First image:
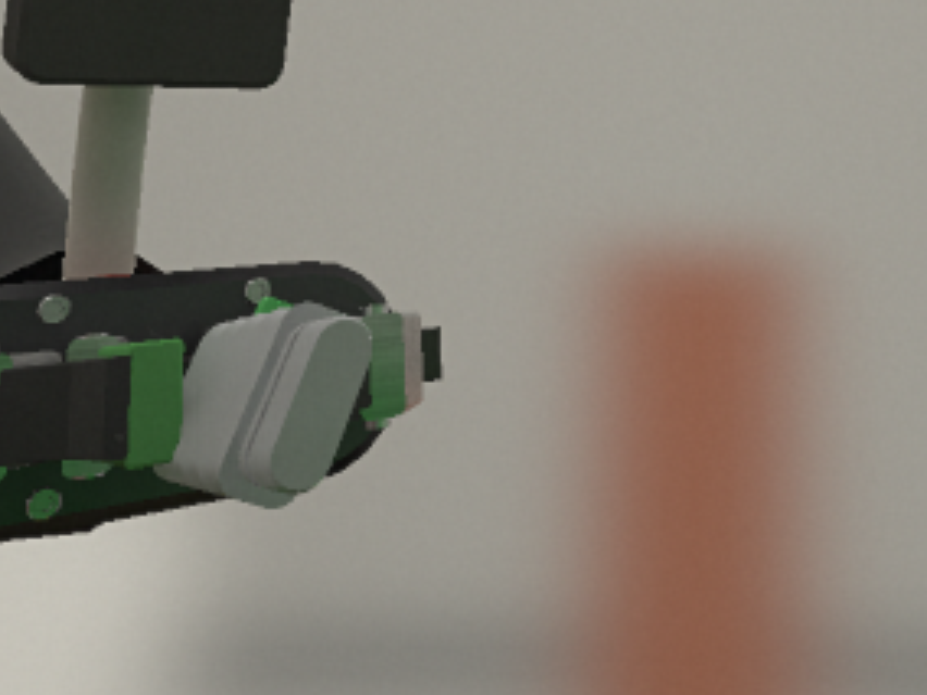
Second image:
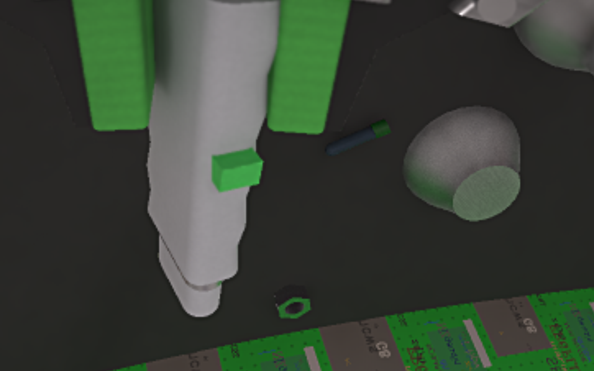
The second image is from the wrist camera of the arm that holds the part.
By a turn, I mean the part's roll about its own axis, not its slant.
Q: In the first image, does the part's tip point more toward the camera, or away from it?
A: Toward
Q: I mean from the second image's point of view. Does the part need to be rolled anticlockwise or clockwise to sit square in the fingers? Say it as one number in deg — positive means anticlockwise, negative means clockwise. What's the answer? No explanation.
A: -24.6
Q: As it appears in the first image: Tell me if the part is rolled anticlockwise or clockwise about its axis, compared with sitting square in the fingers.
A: Clockwise
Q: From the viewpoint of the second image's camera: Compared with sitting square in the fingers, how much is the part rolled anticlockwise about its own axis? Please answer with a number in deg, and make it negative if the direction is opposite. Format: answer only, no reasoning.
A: 24.6
